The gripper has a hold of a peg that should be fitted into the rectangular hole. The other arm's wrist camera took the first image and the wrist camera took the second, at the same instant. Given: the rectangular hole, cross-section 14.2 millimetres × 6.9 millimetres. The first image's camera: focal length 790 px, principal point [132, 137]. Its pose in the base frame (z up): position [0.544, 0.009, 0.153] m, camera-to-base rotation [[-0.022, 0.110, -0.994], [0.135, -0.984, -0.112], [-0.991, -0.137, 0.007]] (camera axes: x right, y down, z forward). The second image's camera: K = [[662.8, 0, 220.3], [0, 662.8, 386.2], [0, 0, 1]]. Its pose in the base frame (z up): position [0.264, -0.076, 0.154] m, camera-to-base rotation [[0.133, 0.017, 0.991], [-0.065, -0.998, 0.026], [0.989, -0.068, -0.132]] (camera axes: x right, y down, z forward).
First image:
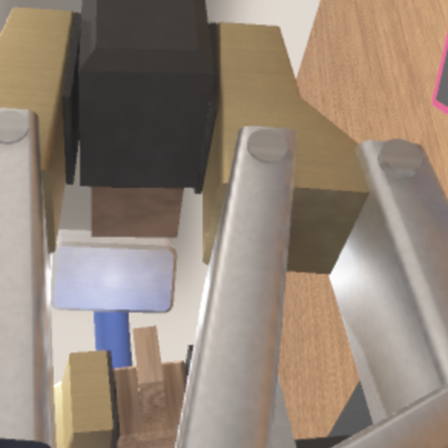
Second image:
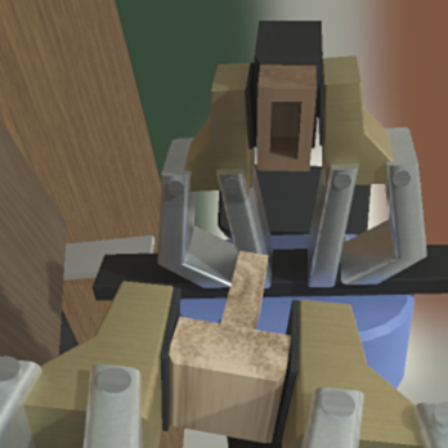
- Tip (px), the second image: [250, 280]
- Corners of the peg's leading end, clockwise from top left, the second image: [239, 250], [268, 255], [260, 307], [234, 302]
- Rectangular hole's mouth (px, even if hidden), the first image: [133, 185]
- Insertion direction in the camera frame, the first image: [0.04, -0.68, -0.73]
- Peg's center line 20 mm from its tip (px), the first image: [151, 396]
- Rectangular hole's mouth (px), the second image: [285, 131]
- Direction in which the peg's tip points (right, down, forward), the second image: [0.18, -0.74, 0.64]

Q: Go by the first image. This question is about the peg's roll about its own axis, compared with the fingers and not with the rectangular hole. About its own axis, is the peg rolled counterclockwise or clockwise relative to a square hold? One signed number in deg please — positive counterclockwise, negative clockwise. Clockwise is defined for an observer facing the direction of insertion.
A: 0

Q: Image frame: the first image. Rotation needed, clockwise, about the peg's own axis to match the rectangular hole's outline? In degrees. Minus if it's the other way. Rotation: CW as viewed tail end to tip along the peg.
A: -5
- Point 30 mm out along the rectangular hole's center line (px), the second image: [281, 203]
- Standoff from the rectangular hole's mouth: 53 mm

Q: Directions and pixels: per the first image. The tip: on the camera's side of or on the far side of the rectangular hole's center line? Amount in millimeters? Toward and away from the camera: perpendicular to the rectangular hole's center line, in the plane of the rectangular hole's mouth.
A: 1 mm to the camera's side

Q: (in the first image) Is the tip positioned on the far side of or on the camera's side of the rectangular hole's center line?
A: Camera's side
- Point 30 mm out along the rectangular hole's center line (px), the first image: [126, 287]

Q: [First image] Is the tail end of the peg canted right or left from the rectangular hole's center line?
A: Right

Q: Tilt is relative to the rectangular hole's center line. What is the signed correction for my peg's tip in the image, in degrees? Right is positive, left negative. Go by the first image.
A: 5°
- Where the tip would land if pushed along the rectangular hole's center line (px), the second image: [263, 138]
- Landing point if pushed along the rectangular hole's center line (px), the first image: [165, 194]
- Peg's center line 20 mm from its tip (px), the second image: [232, 357]
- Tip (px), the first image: [147, 353]
